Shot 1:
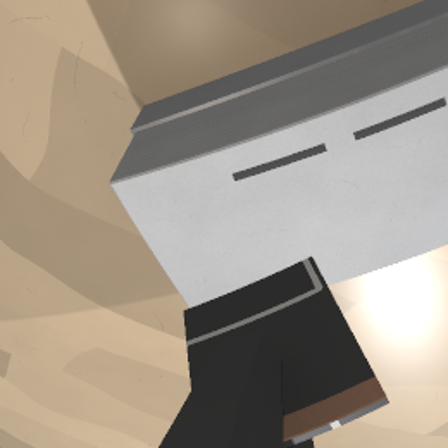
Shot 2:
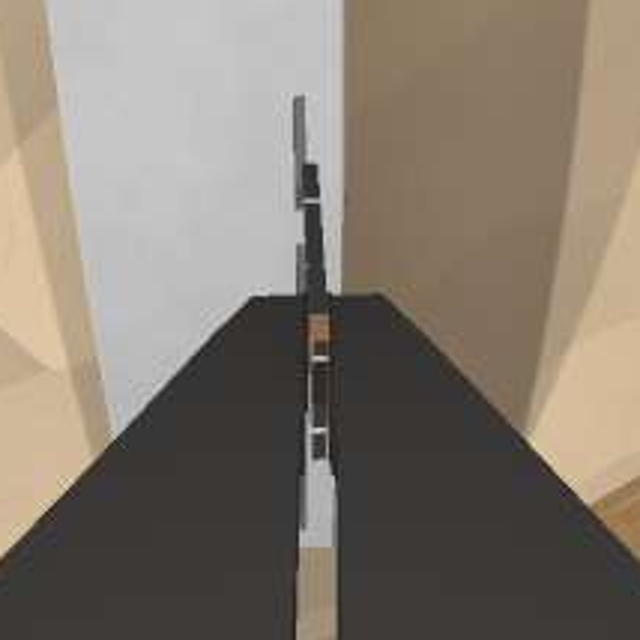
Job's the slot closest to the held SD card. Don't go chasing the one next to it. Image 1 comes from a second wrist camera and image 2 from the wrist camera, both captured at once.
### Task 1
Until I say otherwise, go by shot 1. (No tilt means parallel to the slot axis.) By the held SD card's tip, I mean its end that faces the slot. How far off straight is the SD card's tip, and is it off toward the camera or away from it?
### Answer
6°, away from the camera
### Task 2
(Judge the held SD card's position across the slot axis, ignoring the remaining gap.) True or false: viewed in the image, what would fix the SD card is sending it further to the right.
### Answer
True
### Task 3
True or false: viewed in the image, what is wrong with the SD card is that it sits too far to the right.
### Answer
False
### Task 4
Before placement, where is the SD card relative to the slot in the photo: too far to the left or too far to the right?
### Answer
It's too far to the left.
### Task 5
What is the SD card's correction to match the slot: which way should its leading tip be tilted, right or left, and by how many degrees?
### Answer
Right, 12 degrees
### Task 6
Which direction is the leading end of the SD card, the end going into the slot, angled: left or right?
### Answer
left
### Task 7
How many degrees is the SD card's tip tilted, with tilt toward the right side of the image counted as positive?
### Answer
-12°
